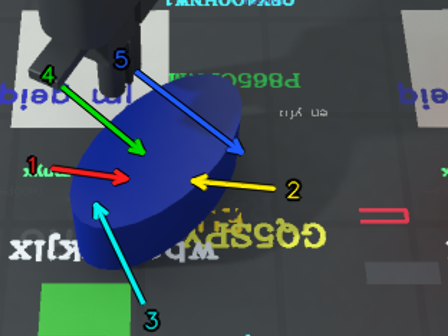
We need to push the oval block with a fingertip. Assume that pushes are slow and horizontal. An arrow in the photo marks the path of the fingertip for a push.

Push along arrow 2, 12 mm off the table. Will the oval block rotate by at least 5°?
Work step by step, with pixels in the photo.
The push goes from (273, 188) to (193, 181).
In the photo, it goes mostly left.
The center of mass is at (158, 171). Projected to the push's height, it's at (158, 177).
The push's line passes through the center of mass.
Pushing left, through the center of mass, slides it with almost no turn.
Answer: No.
